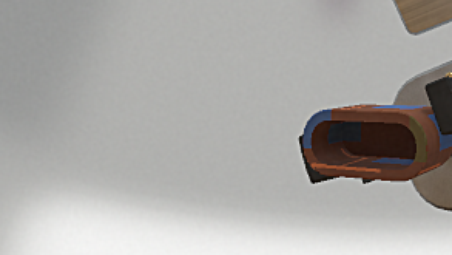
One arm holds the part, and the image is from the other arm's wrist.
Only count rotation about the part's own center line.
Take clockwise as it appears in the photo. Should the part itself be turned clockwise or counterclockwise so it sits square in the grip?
Counterclockwise
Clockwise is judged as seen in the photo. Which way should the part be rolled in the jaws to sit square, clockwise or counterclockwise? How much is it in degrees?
Counterclockwise, 21°
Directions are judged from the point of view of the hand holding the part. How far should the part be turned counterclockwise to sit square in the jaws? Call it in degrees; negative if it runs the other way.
-21
